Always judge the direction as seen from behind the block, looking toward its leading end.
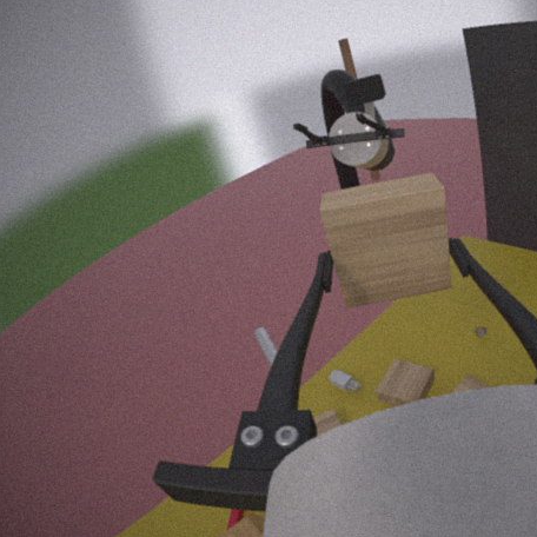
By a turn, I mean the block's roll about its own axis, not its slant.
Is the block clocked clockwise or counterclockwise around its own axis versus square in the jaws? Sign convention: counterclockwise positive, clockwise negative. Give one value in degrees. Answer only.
5
